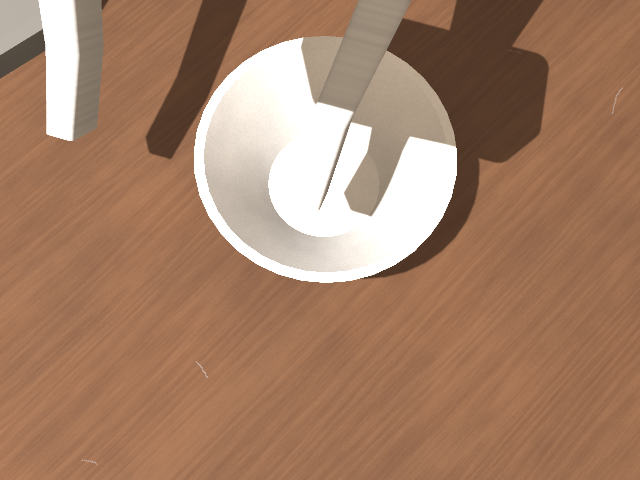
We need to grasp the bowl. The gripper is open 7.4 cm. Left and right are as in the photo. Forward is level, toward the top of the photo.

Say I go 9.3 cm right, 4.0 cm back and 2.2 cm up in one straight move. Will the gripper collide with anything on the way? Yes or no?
No
